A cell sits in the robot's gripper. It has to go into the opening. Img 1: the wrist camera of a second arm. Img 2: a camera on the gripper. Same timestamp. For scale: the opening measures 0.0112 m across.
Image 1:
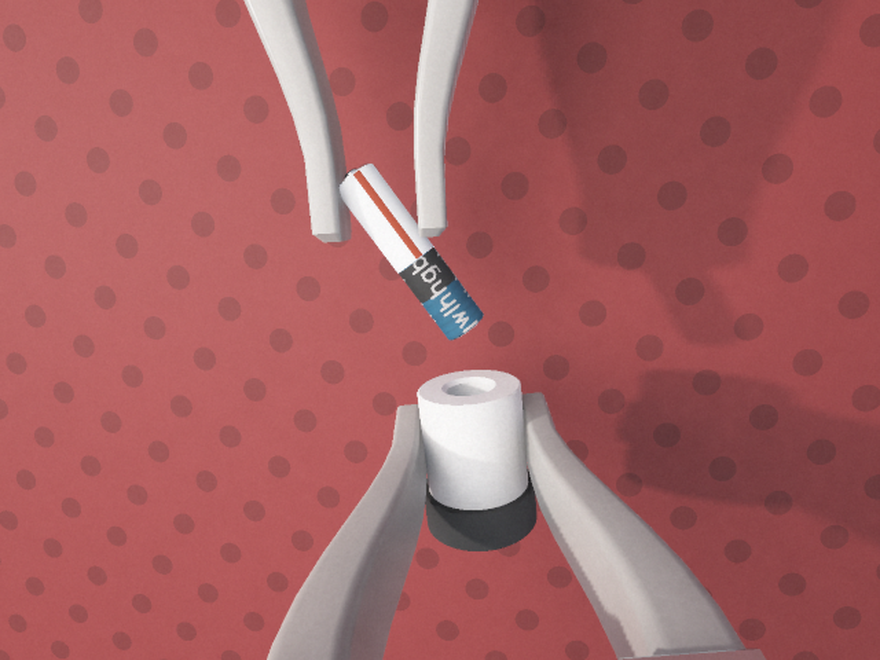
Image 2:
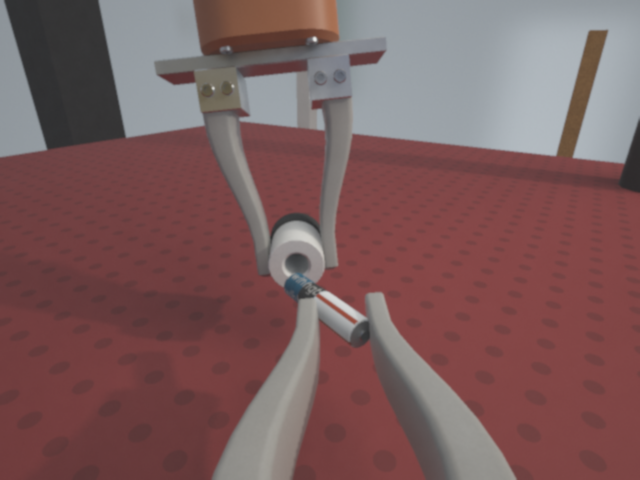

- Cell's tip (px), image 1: (467, 328)
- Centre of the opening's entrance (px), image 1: (468, 386)
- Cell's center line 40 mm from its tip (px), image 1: (364, 191)
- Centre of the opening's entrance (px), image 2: (296, 265)
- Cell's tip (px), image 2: (294, 284)
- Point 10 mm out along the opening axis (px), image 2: (296, 275)
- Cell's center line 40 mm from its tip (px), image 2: (354, 328)
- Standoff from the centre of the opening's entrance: 14.0 mm
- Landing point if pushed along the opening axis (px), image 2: (294, 269)
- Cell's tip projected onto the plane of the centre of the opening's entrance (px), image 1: (472, 382)
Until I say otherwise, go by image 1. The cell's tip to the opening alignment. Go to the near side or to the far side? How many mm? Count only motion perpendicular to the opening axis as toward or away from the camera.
Near side, 2.0 mm
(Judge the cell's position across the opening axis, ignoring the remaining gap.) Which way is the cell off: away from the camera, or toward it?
away
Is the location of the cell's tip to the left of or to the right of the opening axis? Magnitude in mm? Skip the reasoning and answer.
Right, 1.0 mm
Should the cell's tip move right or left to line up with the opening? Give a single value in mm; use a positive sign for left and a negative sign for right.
1.0
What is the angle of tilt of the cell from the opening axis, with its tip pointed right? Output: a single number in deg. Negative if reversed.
31
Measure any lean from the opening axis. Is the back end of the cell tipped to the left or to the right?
left
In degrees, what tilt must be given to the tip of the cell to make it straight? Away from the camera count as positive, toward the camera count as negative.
+2°
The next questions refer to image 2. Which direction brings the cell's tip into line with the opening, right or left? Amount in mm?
Right, 0.8 mm
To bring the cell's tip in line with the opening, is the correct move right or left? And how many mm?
Right, 0.8 mm
